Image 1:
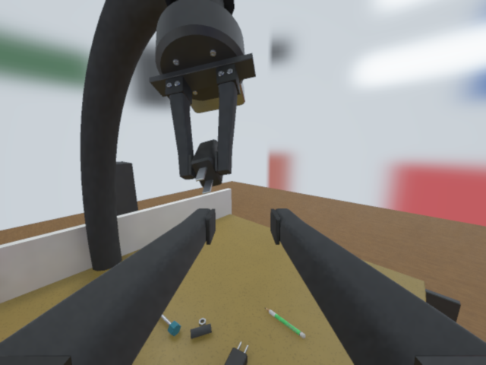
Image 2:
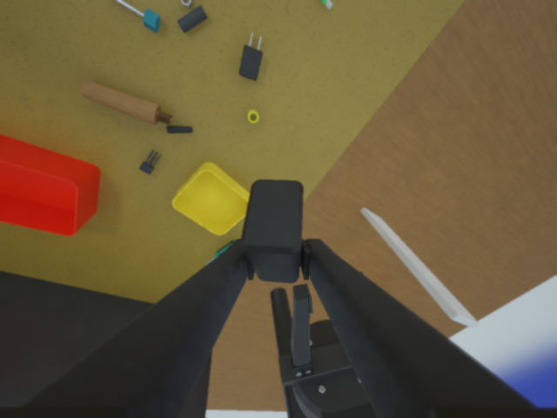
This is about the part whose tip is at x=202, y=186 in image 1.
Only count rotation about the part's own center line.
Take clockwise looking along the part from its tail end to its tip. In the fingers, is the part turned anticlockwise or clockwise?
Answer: Clockwise

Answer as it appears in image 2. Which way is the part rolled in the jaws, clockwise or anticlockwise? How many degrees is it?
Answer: Clockwise, 5 degrees

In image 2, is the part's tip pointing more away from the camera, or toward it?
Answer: Away
